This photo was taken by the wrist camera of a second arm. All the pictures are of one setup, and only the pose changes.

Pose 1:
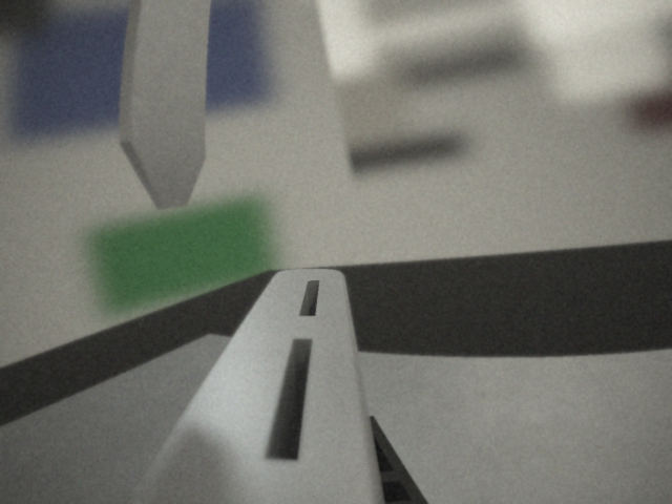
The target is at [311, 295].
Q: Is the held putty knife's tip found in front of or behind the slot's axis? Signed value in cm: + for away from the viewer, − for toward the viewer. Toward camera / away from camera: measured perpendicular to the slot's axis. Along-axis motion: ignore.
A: -1.86
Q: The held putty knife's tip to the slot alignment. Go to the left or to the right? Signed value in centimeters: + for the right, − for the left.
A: +2.29
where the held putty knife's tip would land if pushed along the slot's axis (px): [185, 336]
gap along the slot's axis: 1.93 cm

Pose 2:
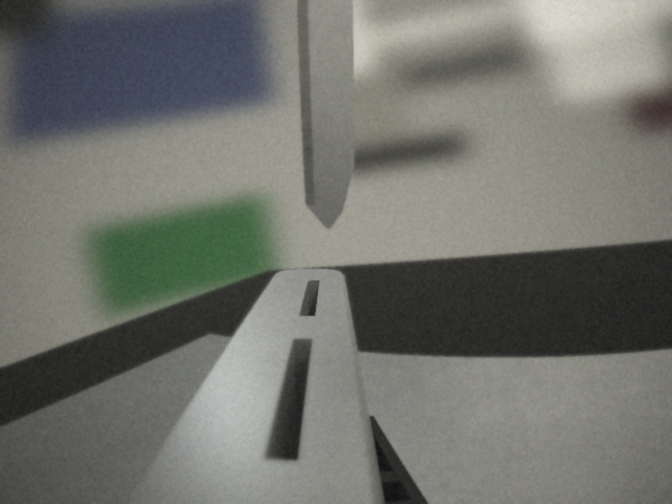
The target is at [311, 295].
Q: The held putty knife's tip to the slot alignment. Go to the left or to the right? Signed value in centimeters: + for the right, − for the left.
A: -0.50
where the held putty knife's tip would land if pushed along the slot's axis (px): [334, 295]
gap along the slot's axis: 1.55 cm

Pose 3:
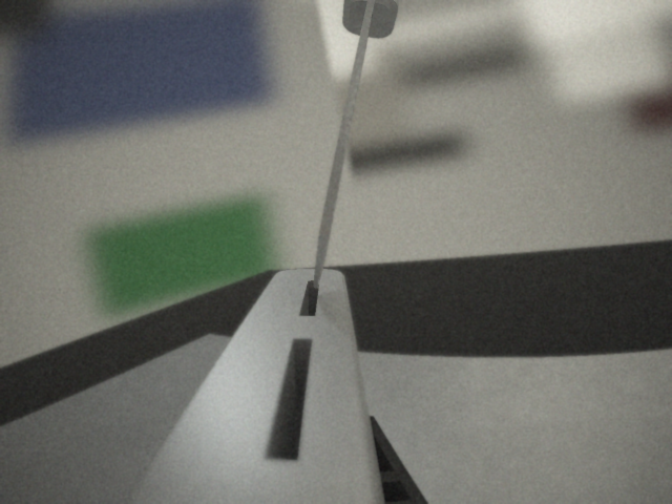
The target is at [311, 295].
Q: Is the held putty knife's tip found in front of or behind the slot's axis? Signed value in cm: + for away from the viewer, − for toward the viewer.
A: -0.29
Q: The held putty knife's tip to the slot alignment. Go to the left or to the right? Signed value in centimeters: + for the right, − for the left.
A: -0.10
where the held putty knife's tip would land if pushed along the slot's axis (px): [315, 299]
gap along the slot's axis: 0.26 cm

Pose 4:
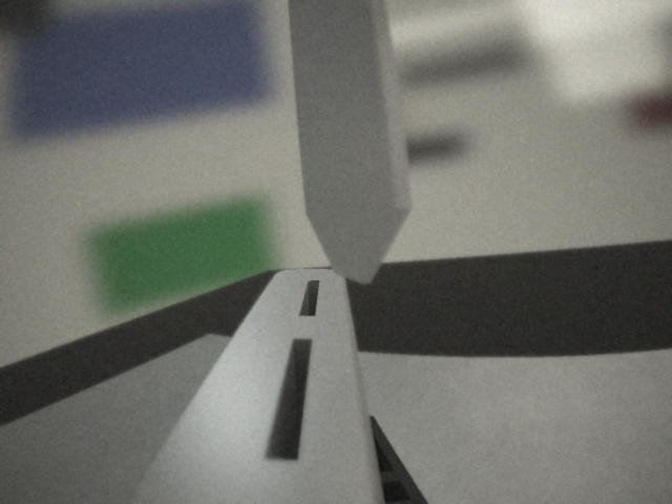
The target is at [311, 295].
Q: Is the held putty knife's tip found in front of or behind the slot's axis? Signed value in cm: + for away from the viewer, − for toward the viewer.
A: -2.88
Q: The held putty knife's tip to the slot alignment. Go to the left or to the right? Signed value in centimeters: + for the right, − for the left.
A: -0.61
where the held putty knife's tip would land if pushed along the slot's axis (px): [350, 356]
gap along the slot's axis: 1.05 cm

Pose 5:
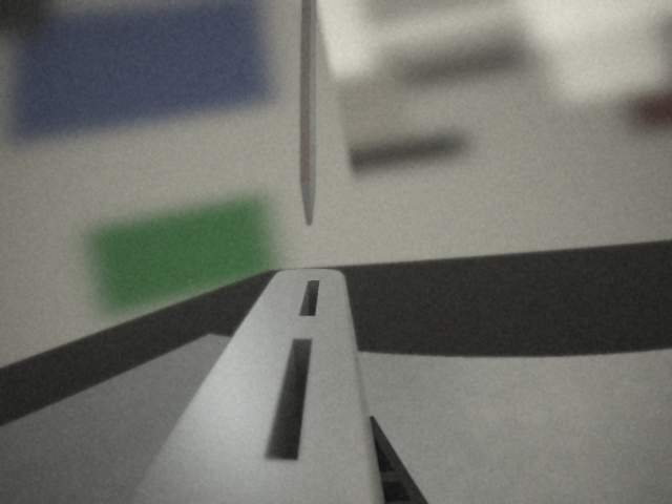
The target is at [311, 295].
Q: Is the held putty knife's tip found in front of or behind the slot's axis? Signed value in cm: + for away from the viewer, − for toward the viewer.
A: 0.00
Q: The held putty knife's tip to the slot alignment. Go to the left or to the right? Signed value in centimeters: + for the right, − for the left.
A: 0.00
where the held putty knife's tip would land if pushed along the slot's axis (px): [311, 295]
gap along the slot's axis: 1.48 cm

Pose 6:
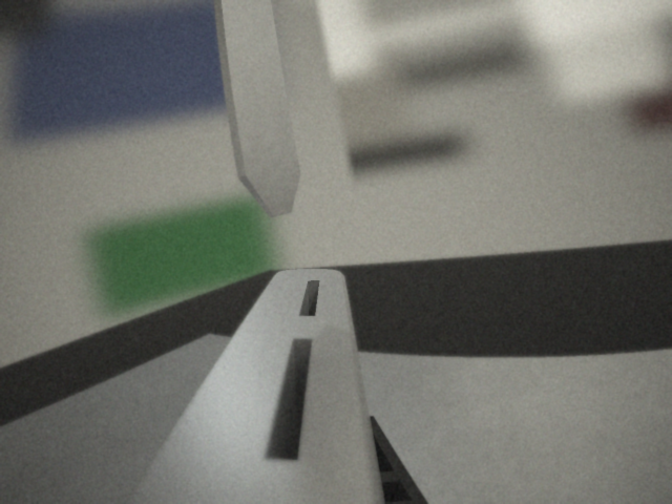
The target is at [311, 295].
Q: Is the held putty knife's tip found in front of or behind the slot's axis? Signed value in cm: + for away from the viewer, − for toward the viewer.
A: -0.01
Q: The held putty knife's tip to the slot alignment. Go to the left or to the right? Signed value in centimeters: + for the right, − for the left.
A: +0.56
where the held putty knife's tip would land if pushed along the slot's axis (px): [283, 296]
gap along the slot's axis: 1.66 cm

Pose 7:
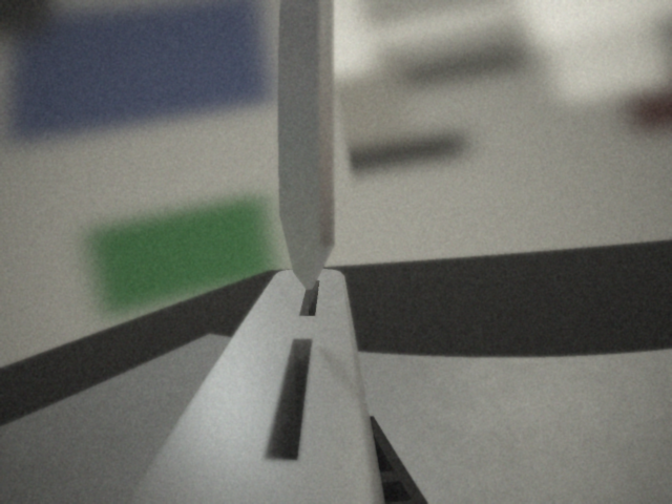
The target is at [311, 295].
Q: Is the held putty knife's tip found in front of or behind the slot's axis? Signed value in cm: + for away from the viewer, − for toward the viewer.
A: -1.89
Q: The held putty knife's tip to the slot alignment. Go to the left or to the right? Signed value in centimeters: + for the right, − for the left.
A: +0.15
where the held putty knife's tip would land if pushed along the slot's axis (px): [303, 329]
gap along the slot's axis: 0.79 cm

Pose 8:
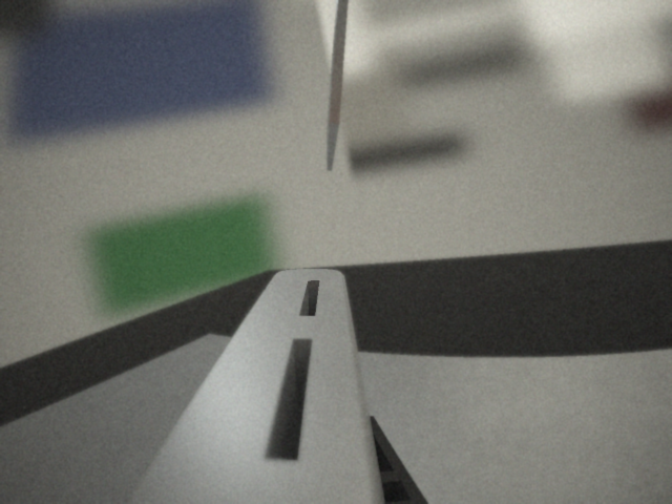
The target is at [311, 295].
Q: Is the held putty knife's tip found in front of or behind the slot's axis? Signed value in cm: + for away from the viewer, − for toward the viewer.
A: -0.23
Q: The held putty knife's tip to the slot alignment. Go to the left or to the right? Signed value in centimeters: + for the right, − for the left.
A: -0.39
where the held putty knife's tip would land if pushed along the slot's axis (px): [330, 298]
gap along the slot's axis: 2.54 cm
